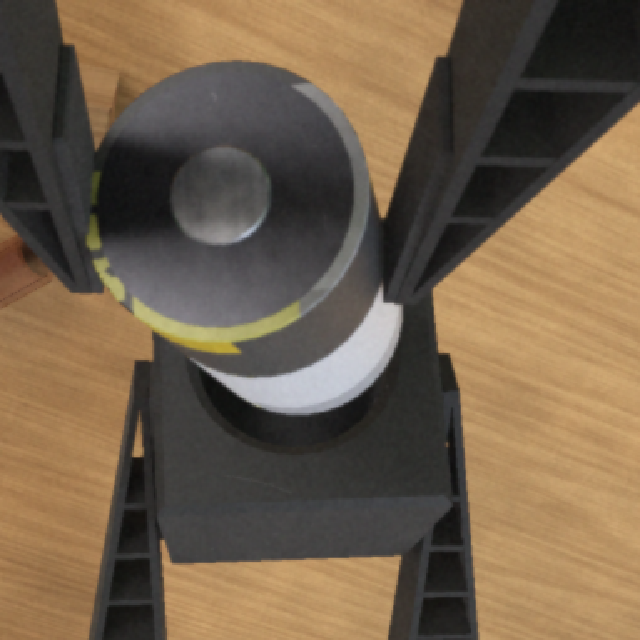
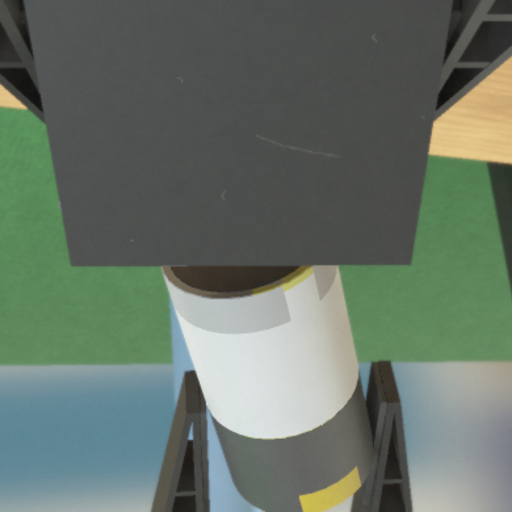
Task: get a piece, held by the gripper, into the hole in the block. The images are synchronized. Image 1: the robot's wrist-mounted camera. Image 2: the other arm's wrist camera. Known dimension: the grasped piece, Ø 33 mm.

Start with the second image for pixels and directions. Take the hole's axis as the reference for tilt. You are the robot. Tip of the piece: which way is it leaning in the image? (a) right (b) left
b
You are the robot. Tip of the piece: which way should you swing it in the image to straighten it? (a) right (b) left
a
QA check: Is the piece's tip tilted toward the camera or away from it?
The tip is tilted 7° away from the camera.
